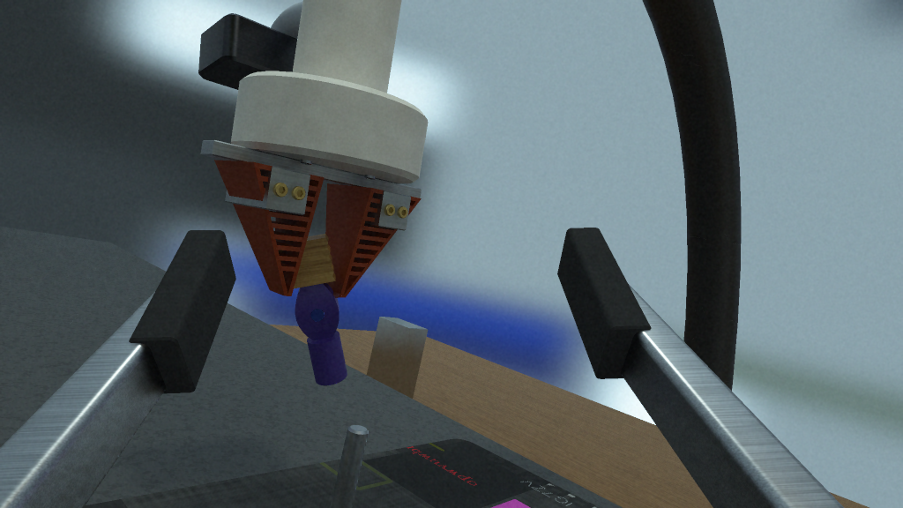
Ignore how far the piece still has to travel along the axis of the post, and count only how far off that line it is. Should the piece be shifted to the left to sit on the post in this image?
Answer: No

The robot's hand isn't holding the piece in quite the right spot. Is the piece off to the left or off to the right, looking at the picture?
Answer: It's off to the left.

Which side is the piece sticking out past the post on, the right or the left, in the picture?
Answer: left

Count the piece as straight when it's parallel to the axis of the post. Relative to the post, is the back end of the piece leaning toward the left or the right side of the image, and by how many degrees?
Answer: Toward the left side, 21 degrees

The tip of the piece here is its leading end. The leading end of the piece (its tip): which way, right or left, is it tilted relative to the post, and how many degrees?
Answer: Right, 21°

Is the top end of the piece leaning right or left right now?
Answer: Left

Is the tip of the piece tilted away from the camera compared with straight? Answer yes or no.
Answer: yes

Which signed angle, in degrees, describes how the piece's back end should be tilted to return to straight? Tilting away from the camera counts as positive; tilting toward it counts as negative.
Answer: +14°

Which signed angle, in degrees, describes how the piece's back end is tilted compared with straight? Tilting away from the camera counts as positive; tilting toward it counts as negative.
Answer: -14°

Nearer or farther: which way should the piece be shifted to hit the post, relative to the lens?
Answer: Nearer

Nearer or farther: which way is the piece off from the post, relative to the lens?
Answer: Farther
